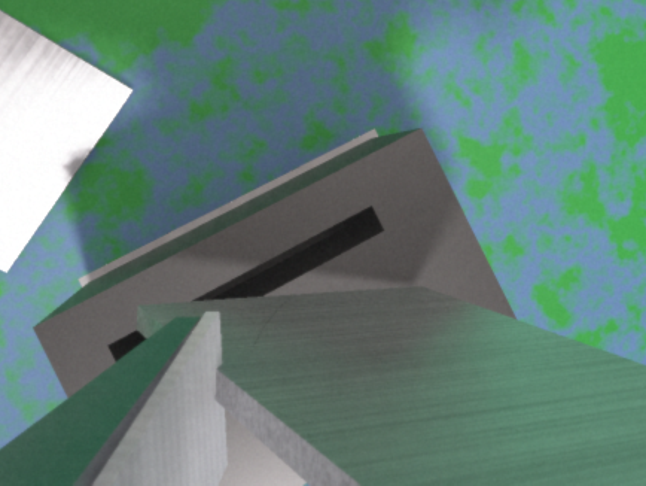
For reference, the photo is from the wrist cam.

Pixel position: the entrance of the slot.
(251, 285)
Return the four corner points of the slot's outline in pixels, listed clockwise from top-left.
(107, 345), (372, 205), (384, 230), (121, 373)
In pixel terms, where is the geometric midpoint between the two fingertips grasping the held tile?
(506, 388)
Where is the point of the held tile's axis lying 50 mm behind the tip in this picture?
(468, 397)
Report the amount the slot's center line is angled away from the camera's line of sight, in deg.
6 degrees
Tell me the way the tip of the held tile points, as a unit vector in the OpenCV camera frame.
[-0.52, 0.04, 0.85]
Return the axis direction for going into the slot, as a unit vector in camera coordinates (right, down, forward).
[-0.26, 0.12, 0.96]
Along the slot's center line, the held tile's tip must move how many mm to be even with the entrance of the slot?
Can't tell exactly when looking along the axis: about 1 to 18 mm. A look from the side would settle it.
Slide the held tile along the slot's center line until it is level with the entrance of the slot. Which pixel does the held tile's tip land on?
(284, 295)
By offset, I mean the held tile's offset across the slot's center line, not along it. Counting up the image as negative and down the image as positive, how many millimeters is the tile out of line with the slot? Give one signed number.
+1.6 mm
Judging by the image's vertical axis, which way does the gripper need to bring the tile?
Up
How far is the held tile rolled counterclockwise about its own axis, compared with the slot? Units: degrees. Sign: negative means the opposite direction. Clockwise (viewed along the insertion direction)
-28
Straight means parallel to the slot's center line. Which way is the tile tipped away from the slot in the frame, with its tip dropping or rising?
rising
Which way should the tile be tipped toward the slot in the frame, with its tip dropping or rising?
dropping
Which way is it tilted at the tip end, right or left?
left
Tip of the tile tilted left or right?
Left
